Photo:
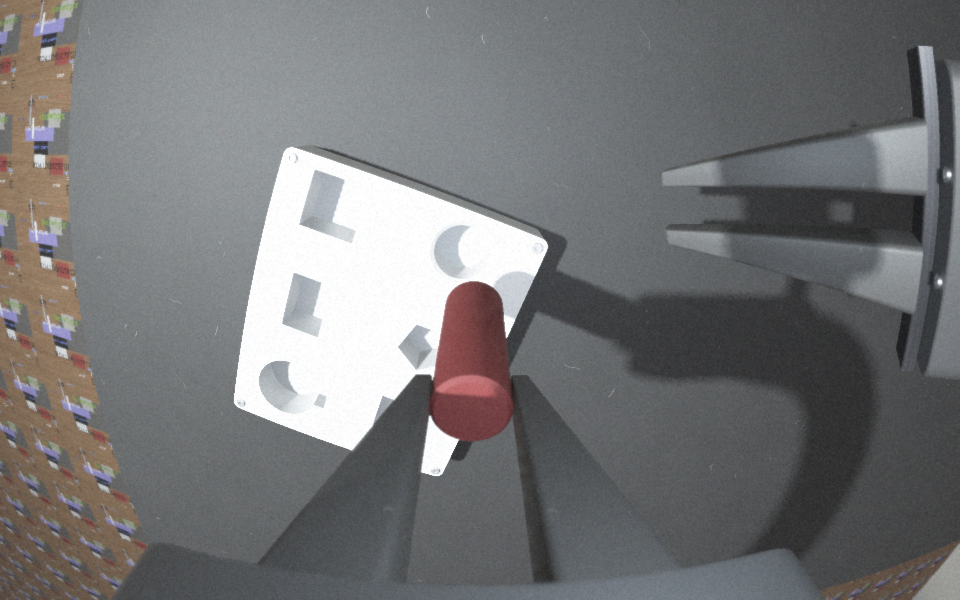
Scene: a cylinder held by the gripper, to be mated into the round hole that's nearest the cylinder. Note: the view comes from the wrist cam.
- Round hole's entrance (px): [462, 253]
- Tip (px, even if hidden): [474, 306]
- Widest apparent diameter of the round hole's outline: 57 px
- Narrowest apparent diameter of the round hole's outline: 54 px
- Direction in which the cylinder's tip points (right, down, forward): [-0.01, -0.40, 0.91]
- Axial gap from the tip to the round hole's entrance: 35.3 mm
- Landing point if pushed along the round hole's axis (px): [473, 281]

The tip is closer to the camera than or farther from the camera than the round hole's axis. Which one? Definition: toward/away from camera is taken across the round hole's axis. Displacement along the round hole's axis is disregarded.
Farther

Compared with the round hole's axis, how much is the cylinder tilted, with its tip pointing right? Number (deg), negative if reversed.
+1

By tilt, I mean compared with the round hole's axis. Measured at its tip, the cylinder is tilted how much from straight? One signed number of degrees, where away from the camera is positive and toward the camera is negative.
-3°
